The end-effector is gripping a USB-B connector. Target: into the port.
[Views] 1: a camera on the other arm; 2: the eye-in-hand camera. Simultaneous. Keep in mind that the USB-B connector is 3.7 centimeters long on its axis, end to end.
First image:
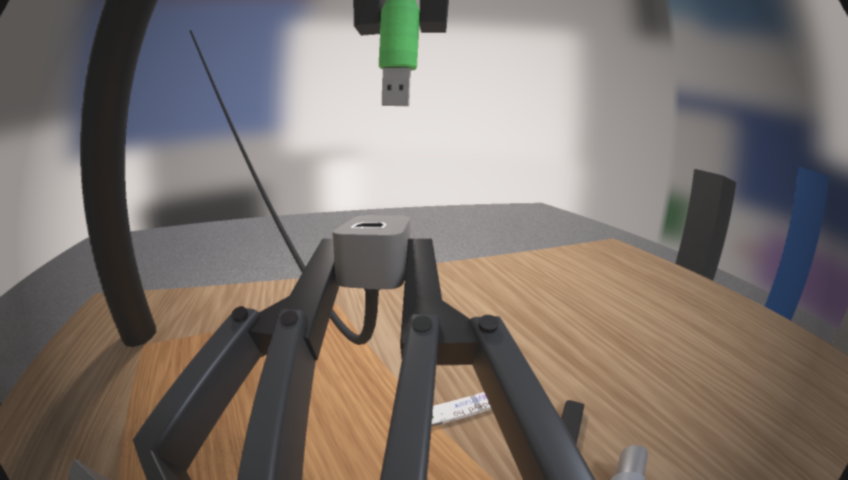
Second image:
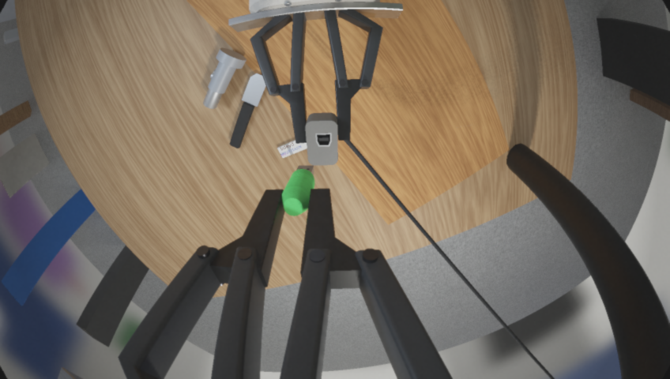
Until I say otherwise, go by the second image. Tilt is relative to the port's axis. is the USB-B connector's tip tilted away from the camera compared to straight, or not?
yes

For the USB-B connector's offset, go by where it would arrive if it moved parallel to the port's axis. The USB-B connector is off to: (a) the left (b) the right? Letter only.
a

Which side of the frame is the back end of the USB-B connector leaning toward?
Left

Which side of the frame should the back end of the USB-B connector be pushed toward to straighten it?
Right

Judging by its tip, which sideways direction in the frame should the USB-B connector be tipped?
Left

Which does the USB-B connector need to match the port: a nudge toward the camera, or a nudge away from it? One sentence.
It needs a nudge toward the camera.

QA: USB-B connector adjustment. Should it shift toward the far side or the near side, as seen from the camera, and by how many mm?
Near side, 1.9 mm

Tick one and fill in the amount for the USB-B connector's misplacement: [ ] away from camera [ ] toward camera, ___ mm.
Away from camera, 1.9 mm
